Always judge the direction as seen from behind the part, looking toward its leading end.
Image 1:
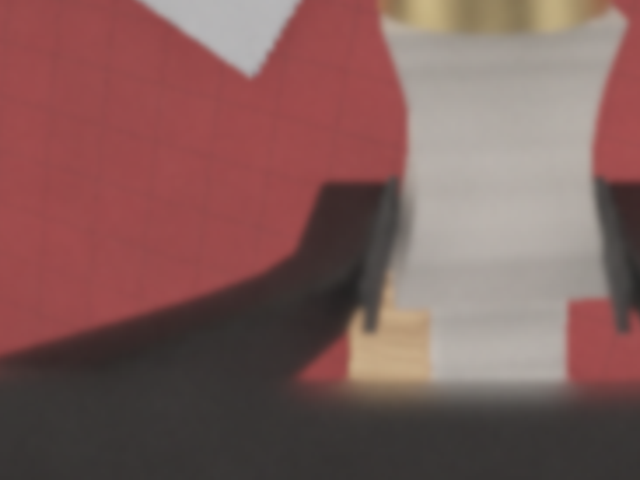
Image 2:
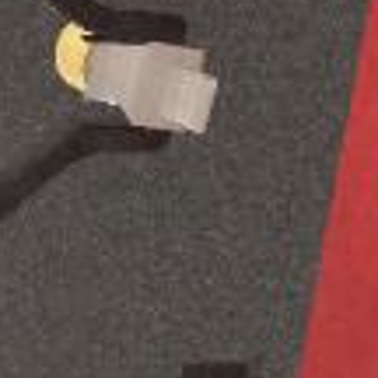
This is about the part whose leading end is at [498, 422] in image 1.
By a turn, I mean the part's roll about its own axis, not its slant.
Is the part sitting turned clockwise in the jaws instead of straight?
No

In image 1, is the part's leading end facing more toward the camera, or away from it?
Away
